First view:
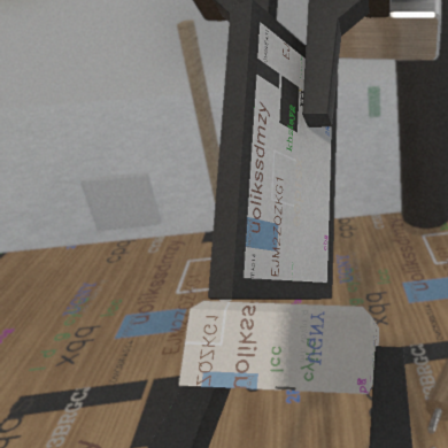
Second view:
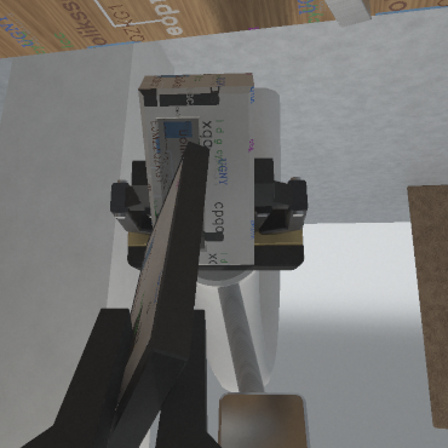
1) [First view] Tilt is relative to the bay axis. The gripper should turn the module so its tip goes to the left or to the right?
So the tip goes to the left.

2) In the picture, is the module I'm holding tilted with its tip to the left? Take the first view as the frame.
No

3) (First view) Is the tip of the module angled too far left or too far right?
Too far right

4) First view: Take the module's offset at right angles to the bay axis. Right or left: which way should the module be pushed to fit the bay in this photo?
It should be pushed to the right.

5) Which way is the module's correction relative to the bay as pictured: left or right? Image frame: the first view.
Right

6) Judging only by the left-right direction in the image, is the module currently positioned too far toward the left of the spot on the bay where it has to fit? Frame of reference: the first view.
Yes

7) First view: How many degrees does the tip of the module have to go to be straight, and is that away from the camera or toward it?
5°, toward the camera

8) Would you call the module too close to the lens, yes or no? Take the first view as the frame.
Yes
